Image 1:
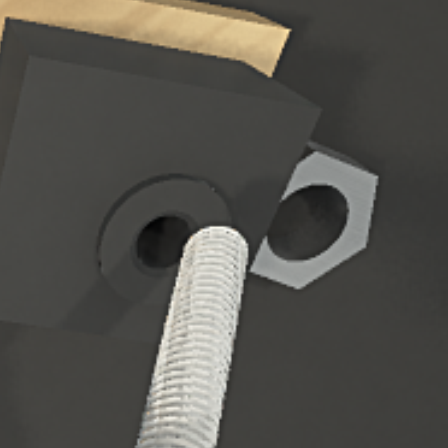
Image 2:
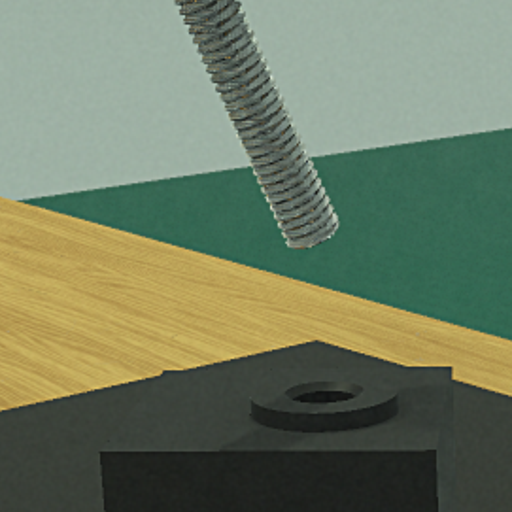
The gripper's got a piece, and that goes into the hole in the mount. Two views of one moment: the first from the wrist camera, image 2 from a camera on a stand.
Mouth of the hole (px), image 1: (165, 245)
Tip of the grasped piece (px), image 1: (215, 251)
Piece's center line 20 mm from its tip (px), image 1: (199, 329)
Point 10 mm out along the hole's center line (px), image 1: (179, 266)
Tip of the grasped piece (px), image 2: (313, 234)
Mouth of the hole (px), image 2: (324, 391)
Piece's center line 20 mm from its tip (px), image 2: (268, 135)
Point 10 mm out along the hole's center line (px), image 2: (321, 335)
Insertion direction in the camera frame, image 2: [0.07, 0.97, 0.23]
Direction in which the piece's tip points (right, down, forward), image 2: [0.41, 0.81, 0.41]
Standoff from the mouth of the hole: 25.6 mm
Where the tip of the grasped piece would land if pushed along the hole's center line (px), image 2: (321, 377)
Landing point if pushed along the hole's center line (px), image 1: (174, 198)
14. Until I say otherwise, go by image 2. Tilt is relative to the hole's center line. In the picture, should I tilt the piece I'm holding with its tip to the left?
Yes
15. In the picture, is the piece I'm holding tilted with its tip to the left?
No
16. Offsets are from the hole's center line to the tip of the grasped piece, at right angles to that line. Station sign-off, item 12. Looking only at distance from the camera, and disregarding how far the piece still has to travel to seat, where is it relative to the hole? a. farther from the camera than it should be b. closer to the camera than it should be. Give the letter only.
a
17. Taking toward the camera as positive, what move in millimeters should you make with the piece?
9.2 mm
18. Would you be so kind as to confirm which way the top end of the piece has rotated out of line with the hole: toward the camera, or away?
Toward
